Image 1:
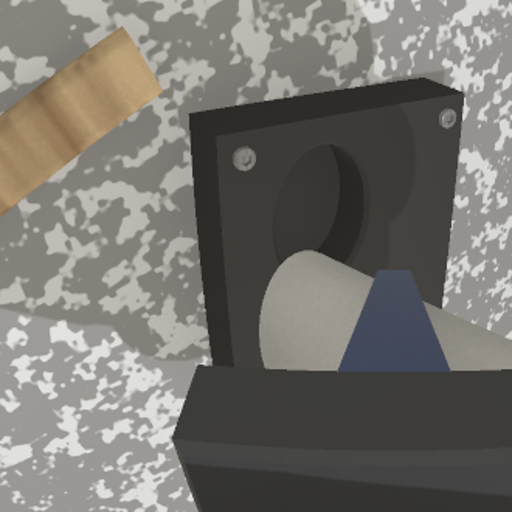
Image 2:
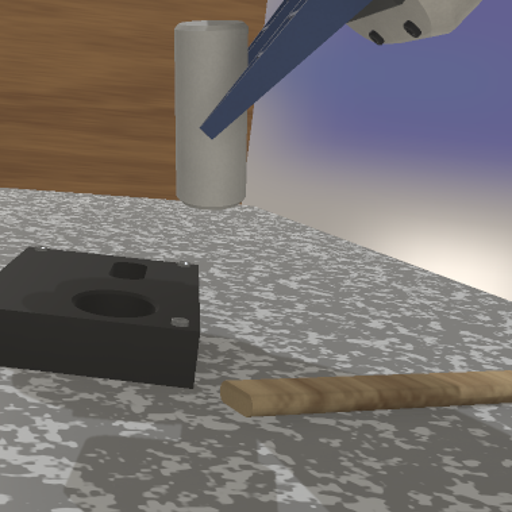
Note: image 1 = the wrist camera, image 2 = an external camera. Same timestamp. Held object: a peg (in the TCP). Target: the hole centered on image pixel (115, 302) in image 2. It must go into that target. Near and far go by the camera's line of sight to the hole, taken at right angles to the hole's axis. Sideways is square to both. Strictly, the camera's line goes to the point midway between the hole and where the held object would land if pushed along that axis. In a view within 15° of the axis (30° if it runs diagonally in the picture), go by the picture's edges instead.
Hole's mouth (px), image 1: (323, 218)
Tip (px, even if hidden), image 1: (304, 330)
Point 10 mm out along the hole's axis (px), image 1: (348, 238)
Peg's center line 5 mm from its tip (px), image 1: (323, 342)
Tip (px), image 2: (210, 198)
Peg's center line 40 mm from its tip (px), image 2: (210, 49)
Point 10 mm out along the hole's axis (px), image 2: (119, 268)
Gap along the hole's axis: 32.5 mm
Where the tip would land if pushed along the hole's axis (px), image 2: (197, 311)
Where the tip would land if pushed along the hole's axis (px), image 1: (226, 245)
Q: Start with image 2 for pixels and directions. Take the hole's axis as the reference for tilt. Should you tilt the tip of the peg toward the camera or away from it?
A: toward
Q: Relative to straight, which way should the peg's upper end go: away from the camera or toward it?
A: Its upper end should go away from the camera.
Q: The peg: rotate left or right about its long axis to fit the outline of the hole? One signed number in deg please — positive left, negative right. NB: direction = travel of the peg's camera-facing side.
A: 4
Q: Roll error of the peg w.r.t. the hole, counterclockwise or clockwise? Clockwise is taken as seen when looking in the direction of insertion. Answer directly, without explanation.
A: Counterclockwise
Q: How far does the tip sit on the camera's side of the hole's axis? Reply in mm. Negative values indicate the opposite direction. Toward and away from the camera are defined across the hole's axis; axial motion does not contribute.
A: 0.2
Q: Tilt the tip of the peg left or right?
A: Left
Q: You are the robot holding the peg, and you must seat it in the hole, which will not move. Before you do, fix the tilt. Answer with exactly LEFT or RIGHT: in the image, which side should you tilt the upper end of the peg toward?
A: RIGHT
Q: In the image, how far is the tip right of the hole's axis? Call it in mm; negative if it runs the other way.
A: 23.5
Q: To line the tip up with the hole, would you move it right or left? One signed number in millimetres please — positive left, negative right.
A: 23.5
